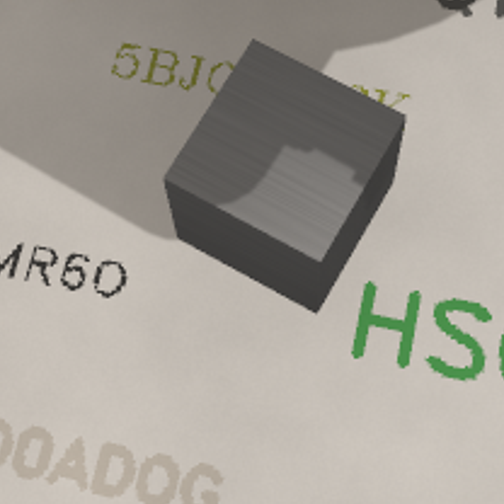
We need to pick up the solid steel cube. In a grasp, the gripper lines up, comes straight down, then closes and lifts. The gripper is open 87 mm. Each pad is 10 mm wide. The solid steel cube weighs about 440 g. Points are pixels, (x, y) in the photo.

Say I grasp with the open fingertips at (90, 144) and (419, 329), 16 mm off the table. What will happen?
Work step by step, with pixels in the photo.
Way in: clear.
The fingers overlap it by 22 mm from their tips.
Width at the pads: 37 mm
Once gripped, the pads press on it head-on.
Weight: about 440 g
Center of mass: (285, 180), 17 mm horizontally from the middle of where it's gripped
The pads can hold that.
Answer: It's held firmly, and lifts cleanly.
